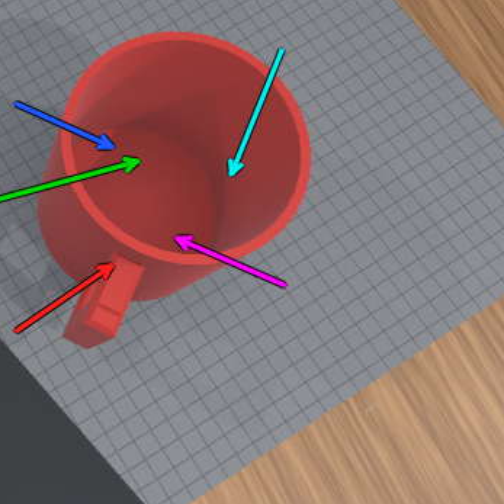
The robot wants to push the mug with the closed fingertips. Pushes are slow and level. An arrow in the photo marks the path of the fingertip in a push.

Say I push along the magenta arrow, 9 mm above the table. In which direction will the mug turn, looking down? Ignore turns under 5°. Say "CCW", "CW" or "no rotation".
no rotation
